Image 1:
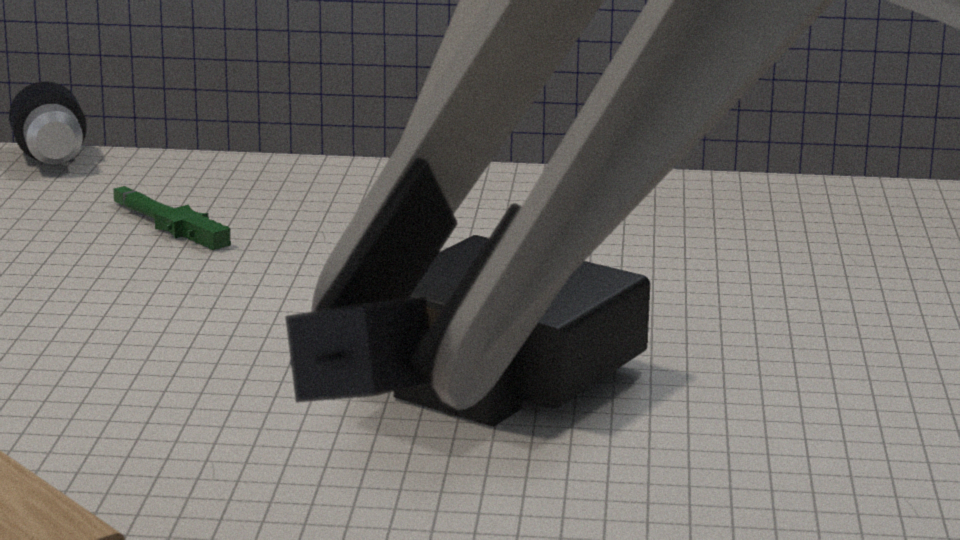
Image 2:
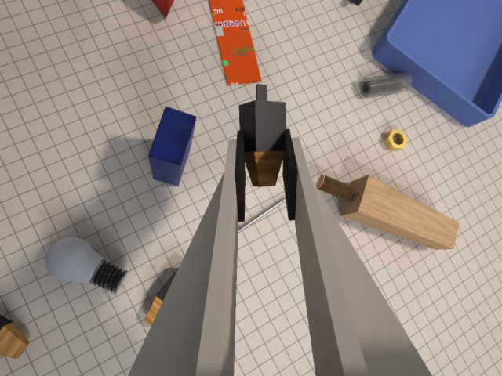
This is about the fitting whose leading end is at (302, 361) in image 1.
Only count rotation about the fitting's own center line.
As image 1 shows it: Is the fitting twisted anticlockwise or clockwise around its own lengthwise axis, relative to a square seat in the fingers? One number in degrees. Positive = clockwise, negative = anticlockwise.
-30
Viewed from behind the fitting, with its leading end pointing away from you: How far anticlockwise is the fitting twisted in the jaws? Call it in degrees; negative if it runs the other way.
-30
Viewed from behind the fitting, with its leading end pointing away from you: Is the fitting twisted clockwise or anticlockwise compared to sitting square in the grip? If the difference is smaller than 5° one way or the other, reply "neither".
clockwise
